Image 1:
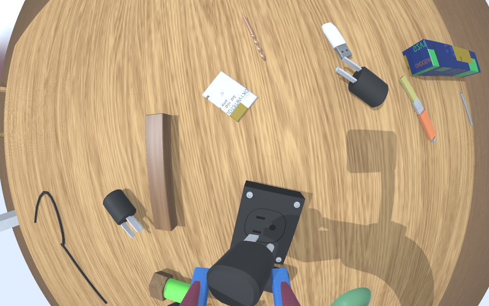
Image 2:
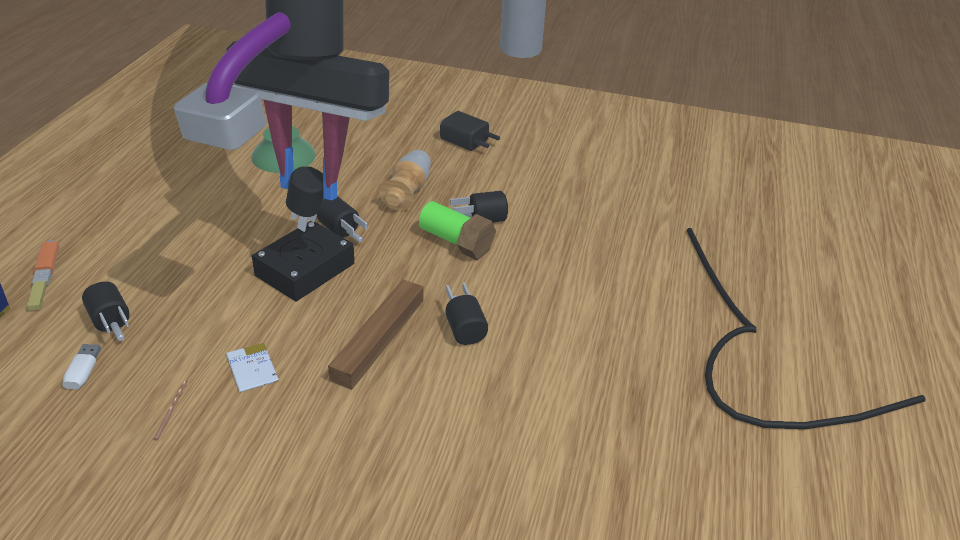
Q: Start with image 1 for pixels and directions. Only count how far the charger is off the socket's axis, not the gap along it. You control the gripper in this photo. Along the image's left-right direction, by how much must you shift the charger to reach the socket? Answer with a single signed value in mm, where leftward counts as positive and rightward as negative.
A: -2.7 mm
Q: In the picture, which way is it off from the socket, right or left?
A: left
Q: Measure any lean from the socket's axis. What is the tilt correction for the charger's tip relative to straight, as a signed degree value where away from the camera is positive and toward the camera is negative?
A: -4°
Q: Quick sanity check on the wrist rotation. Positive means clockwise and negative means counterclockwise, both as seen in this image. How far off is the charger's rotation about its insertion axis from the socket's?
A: -13°
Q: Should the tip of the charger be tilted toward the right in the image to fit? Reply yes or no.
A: no
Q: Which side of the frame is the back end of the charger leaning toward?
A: Left
